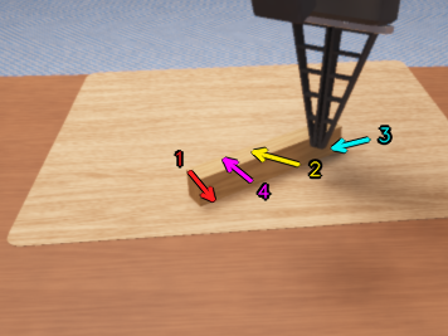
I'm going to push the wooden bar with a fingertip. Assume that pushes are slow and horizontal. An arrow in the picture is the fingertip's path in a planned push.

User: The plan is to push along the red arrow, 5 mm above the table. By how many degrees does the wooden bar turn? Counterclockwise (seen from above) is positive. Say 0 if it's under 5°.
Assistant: 20
